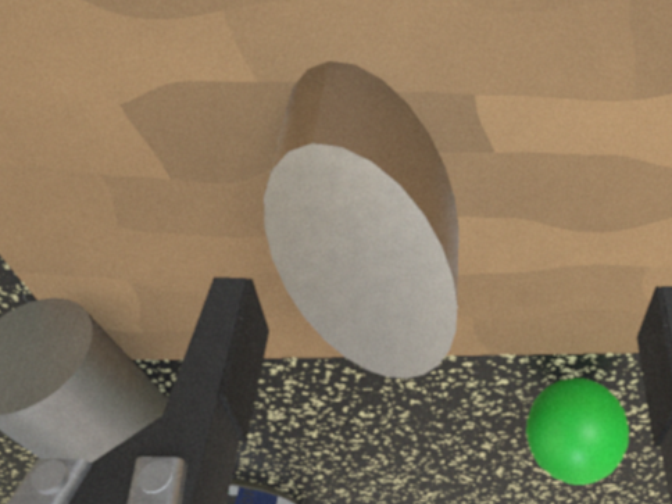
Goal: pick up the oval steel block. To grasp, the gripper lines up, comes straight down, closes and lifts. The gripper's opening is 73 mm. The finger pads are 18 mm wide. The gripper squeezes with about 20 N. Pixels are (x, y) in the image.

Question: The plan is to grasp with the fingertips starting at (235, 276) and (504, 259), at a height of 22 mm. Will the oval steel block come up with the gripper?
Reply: Yes
